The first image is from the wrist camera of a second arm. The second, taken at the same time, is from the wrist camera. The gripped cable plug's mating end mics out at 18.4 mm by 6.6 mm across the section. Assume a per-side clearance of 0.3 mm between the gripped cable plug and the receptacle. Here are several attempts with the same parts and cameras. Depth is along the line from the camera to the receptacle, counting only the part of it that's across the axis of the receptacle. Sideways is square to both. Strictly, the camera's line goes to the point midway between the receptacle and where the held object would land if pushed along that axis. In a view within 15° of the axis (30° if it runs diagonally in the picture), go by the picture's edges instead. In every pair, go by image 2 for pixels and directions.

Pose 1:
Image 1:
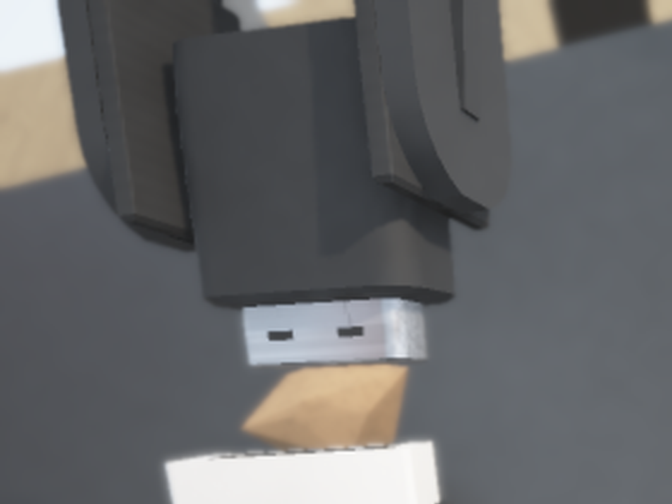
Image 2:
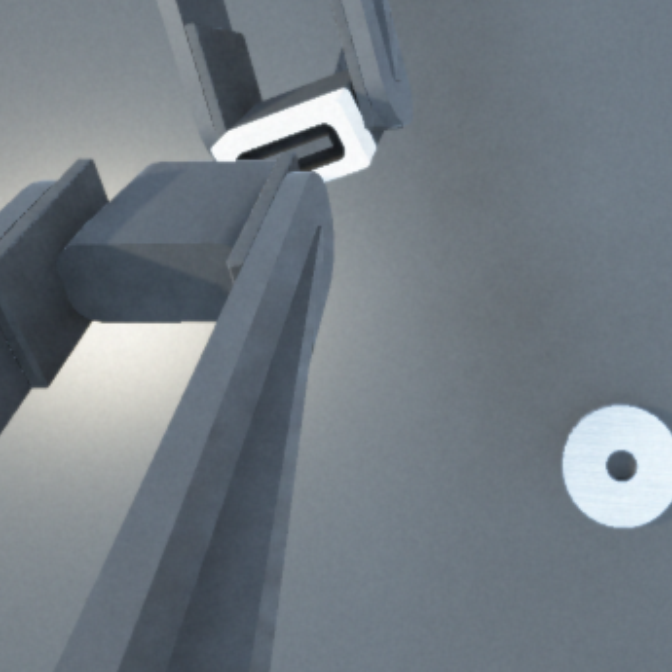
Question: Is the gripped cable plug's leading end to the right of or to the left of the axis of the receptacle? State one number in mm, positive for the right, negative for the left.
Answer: -5.5

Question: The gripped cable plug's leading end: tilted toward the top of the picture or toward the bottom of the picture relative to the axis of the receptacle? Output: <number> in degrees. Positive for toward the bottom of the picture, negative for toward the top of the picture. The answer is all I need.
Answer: -2

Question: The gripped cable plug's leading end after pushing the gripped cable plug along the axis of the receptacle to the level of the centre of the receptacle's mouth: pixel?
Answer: (258, 157)

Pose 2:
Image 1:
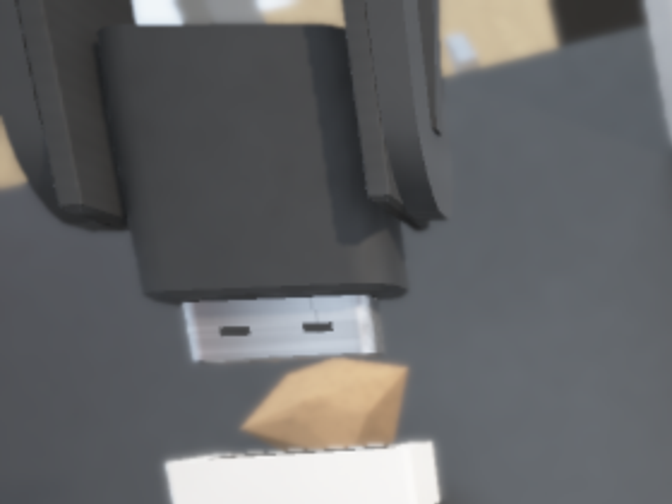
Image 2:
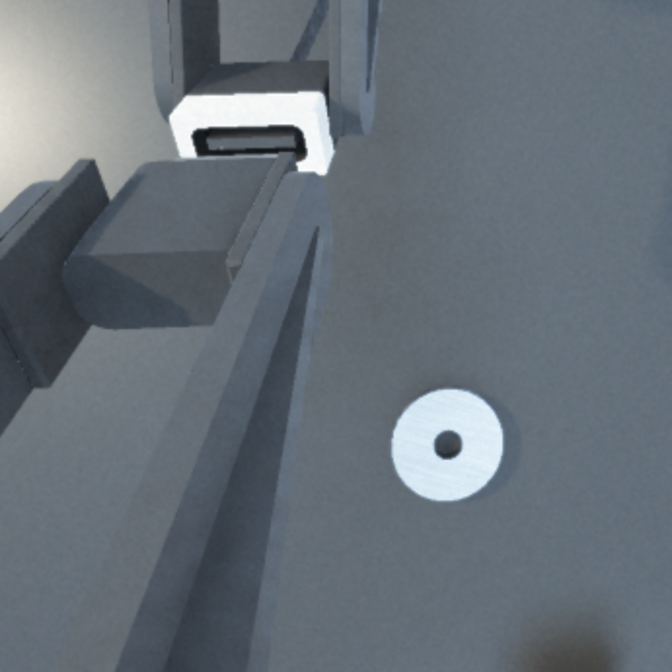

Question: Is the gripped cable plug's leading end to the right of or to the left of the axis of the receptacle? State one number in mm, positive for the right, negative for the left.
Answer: 0.0

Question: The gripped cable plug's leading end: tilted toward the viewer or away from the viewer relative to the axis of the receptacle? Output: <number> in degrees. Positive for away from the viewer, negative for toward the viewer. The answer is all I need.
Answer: 0

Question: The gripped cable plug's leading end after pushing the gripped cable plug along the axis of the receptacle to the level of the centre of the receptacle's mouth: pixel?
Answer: (250, 145)

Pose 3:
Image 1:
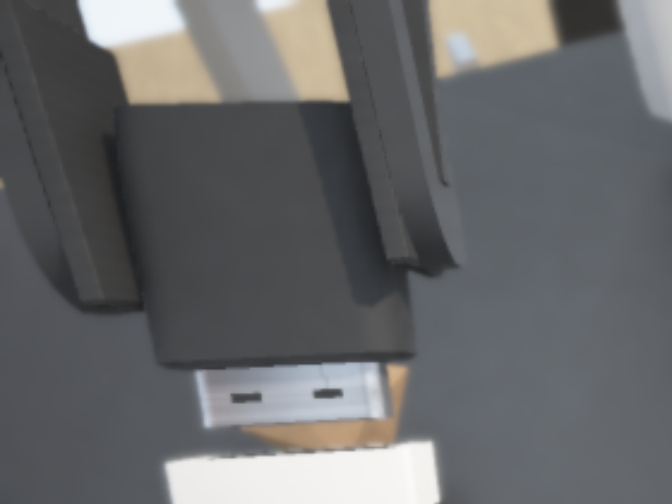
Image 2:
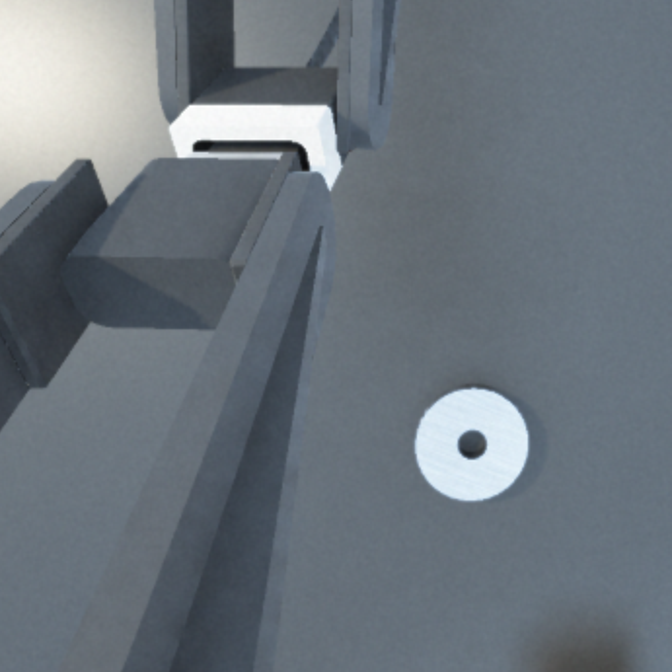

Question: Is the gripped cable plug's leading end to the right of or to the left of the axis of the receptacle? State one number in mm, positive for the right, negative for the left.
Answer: 0.1

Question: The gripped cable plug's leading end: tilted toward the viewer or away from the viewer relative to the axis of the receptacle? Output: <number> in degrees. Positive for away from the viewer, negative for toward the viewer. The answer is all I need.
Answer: 0

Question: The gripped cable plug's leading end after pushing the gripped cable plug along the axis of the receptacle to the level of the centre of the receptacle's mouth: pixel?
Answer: (251, 160)

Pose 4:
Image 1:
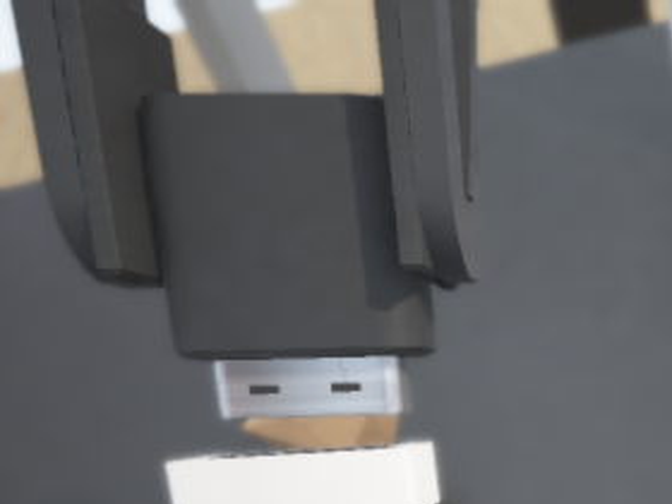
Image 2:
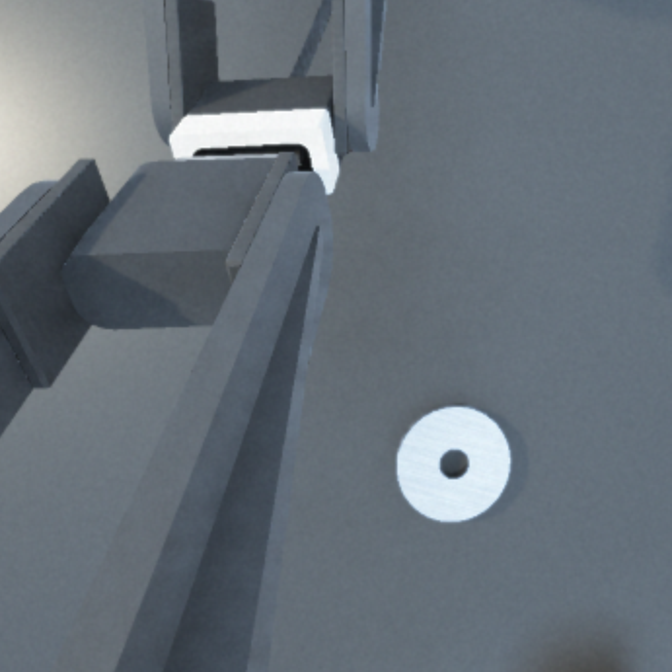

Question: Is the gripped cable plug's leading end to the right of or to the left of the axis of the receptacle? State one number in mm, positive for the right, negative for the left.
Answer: -2.1

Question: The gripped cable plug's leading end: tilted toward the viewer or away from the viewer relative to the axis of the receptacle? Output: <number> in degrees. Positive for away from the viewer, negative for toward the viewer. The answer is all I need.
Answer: -1

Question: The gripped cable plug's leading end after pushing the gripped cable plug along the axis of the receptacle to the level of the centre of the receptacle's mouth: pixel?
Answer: (239, 162)
